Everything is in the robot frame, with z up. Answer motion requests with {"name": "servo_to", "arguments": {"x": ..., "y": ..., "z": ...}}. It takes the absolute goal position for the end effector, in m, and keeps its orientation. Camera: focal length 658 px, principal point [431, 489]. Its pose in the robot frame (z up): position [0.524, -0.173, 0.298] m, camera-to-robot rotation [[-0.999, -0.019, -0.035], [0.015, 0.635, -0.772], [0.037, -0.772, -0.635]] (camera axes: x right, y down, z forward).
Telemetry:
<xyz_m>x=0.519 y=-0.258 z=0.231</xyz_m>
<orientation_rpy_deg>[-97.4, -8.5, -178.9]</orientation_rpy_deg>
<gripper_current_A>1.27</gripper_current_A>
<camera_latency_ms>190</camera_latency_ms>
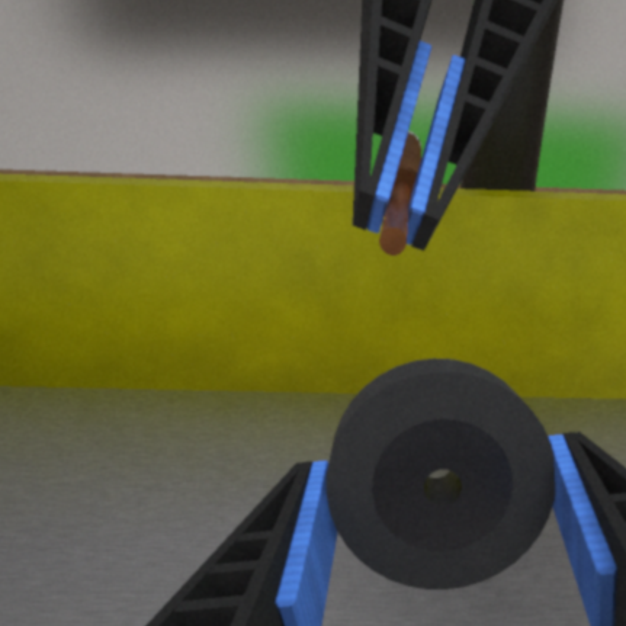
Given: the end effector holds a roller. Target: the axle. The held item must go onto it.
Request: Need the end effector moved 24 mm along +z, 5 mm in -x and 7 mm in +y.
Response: {"name": "servo_to", "arguments": {"x": 0.514, "y": -0.251, "z": 0.255}}
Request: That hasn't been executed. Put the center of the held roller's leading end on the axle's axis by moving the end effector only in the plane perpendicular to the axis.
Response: {"name": "servo_to", "arguments": {"x": 0.527, "y": -0.262, "z": 0.265}}
